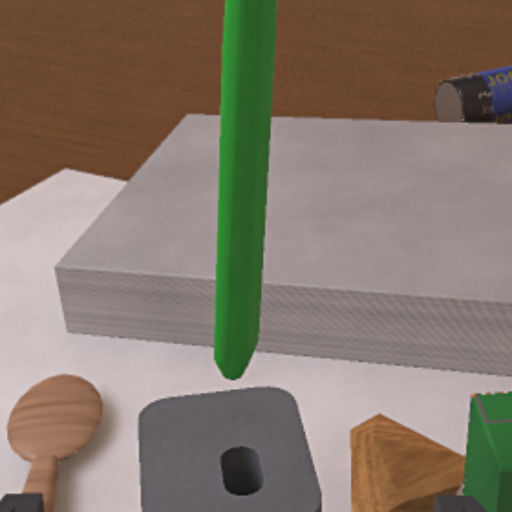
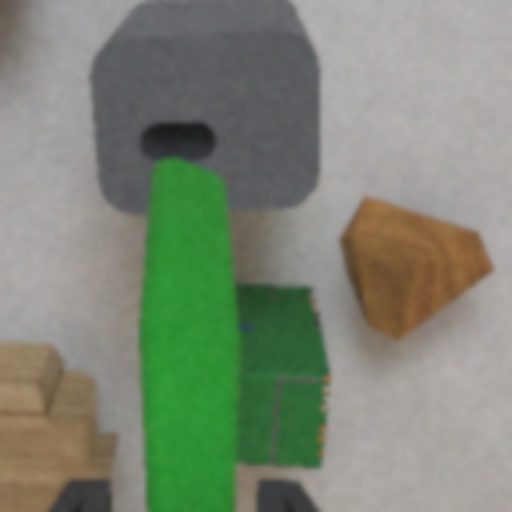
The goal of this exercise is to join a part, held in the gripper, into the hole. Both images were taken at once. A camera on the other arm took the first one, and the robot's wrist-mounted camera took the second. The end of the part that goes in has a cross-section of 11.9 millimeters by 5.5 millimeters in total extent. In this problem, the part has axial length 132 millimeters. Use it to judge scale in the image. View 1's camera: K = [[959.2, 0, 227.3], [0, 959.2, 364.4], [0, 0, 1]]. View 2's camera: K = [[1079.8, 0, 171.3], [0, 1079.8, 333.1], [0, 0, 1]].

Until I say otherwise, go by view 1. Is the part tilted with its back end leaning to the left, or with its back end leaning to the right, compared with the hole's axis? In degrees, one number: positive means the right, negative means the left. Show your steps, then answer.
Leading end at (235, 368)
50 mm back along its center line: (248, 62)
If it were straight, that would be at (211, 67)
The difference has a component of 38.6 px to the right
At about 7.28 px/mm, that's 38.6 / 7.28 = 5.3 mm
Its back end leans asin(5.3 / 50) = 6° that way, so its leading end points to the left
So: 6
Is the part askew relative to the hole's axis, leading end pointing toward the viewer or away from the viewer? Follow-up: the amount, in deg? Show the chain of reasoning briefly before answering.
If it were straight, the part would be seen about 55° from end-on
It's seen about 58° from end-on
Its back end leans 58 - 55 = 3° away from the viewer, so its leading end points toward the viewer
So: toward, 3 degrees
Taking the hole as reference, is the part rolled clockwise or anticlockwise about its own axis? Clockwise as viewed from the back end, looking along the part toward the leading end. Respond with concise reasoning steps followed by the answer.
Across its leading end, its midline runs from (226, 367) to (245, 370)
Matched to the hole, that would run from (225, 369) to (245, 368)
So it's rolled about 23° clockwise
So: clockwise
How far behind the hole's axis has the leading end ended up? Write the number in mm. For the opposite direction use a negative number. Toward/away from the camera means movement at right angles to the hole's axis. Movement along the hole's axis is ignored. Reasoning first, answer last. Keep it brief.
View 1: leading end at (235, 368), hole at (241, 470)
View 2: leading end at (188, 173), hole at (178, 142)
Let g be the gap along the axis, d the offset away from view 1's camera, and s the offset to the right in view 1
s ≈ 0.4 mm
In view 1 it looks 16.7 mm out along the axis: 0.76 g + 0.65 d = 16.7
In view 2 it looks 2.7 mm across the axis (right is positive): 0.98 d + 0.2 s = 2.7
Solving: g = 19.7 mm, d = 2.7 mm
So: 2.7
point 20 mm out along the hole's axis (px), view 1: (233, 377)
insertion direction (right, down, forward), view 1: [0.07, 0.82, 0.56]
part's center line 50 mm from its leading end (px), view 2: (189, 328)
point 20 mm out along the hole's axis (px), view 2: (171, 171)
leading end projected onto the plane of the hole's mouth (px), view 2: (193, 144)
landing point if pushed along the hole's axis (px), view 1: (243, 460)
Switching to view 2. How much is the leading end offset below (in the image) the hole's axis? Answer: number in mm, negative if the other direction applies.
0.5
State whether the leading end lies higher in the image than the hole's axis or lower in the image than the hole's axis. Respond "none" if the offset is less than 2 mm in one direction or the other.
none
